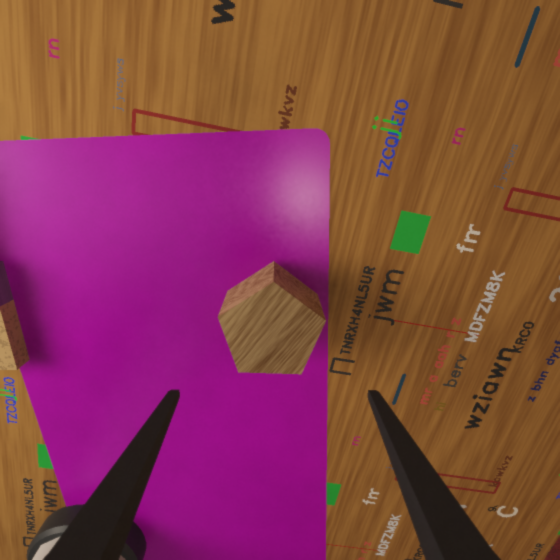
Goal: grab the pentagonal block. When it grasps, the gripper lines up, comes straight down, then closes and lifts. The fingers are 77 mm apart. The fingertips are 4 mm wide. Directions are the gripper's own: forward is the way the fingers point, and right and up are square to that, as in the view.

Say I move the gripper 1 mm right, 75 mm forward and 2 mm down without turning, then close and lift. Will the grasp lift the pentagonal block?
Yes

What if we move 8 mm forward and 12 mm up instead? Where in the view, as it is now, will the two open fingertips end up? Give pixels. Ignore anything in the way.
[182, 355] and [365, 356]

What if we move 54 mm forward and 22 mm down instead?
[208, 364] and [340, 365]

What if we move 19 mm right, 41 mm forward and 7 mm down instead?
[237, 354] and [382, 355]
